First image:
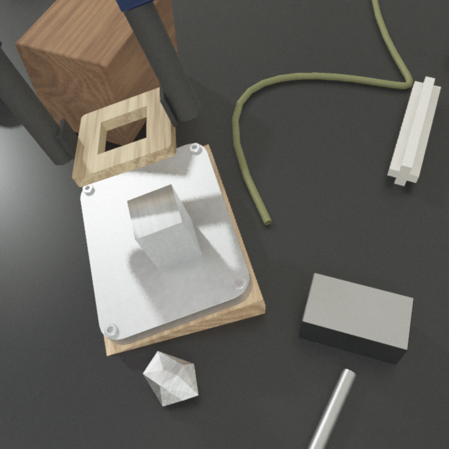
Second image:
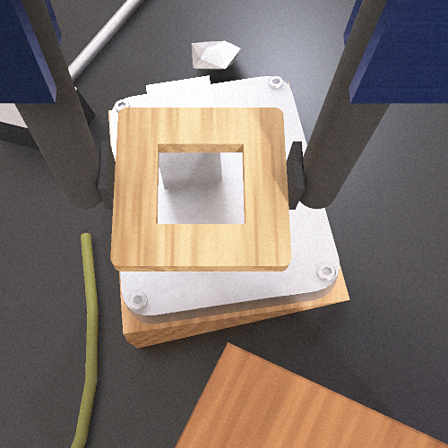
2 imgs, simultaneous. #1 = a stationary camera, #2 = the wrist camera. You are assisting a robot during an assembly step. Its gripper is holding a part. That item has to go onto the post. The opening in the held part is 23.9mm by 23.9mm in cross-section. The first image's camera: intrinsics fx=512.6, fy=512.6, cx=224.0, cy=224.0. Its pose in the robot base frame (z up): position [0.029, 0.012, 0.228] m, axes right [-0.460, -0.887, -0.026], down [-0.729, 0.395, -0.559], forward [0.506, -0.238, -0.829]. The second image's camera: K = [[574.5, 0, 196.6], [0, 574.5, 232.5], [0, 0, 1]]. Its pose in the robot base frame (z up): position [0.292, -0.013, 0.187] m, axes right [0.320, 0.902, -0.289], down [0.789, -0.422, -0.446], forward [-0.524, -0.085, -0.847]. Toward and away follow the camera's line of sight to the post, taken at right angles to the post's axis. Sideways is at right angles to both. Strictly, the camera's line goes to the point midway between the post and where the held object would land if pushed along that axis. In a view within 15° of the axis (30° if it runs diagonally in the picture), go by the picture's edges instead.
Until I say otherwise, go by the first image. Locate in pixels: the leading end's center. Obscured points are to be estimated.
[128, 138]
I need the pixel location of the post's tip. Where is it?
[153, 211]
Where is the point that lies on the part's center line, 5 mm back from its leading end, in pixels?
[123, 130]
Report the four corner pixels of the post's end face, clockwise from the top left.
[126, 200], [171, 183], [182, 222], [134, 239]
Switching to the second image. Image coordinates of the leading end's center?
[200, 191]
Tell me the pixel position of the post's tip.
[181, 104]
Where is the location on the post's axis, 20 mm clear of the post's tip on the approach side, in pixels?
[173, 58]
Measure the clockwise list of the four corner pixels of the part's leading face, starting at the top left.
[120, 117], [280, 117], [288, 271], [113, 271]
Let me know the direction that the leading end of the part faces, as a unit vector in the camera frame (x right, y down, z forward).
[0.00, 0.33, 0.94]
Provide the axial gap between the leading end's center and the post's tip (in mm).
7 mm
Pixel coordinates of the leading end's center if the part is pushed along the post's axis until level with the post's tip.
[202, 204]
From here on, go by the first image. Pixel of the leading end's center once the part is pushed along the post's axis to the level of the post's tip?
[134, 147]
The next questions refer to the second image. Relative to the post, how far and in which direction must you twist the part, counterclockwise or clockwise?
Twist it 7.7° counterclockwise.
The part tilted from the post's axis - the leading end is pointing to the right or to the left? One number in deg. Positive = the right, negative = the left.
-3.3
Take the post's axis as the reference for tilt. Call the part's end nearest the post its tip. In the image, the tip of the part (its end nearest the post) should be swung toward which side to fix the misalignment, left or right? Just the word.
right
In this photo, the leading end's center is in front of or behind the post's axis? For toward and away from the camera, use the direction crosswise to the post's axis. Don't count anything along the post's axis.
In front
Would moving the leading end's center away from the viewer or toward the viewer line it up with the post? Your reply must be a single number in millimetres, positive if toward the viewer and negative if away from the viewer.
-39
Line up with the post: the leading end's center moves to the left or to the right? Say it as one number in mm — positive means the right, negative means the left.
-2
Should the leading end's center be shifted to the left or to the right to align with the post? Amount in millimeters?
Left, 2 mm
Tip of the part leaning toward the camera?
No
